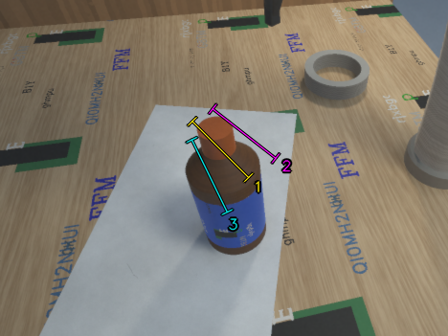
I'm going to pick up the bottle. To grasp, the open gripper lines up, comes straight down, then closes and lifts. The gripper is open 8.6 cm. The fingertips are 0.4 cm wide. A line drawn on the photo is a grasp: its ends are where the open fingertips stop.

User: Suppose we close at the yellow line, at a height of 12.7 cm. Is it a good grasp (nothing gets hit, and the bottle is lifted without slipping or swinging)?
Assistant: Yes
